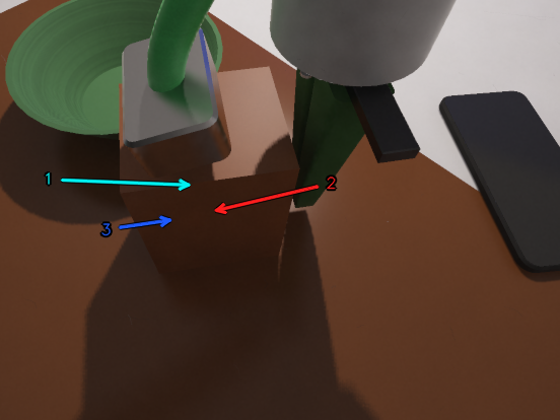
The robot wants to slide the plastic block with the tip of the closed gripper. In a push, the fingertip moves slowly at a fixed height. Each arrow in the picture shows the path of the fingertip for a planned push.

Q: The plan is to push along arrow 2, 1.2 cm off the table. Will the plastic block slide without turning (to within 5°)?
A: Yes.
